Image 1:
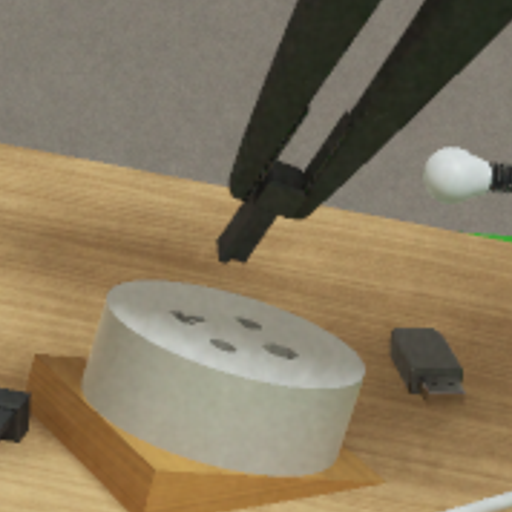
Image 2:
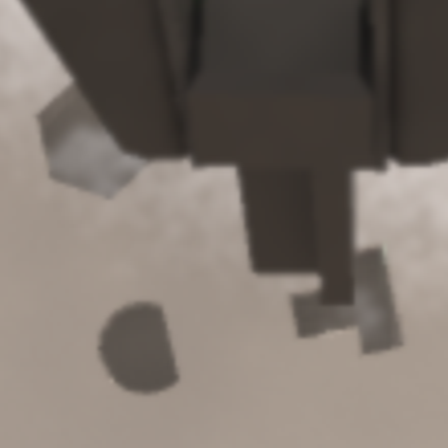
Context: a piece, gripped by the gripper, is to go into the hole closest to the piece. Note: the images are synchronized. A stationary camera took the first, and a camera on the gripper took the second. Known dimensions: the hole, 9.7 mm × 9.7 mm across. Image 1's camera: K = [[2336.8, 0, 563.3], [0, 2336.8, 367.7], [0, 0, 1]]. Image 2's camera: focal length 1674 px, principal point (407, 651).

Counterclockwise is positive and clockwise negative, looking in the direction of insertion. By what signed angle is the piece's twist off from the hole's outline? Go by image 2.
-14°

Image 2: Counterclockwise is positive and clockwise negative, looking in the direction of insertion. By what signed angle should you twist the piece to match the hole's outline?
+14°

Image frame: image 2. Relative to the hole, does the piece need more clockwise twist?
No.

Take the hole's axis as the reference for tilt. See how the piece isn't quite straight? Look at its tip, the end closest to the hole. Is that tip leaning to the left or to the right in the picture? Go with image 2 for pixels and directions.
Right

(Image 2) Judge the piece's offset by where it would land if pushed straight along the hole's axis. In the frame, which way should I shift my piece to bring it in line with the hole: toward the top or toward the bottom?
bottom

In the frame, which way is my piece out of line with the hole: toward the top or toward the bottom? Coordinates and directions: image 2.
top

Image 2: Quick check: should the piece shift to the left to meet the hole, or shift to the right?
It should shift to the right.

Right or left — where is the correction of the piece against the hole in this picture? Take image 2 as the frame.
Right

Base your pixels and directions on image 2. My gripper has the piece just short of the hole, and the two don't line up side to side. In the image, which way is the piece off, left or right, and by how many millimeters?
Left, 5.2 mm

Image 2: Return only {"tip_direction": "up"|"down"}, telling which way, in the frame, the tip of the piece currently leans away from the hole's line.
{"tip_direction": "down"}
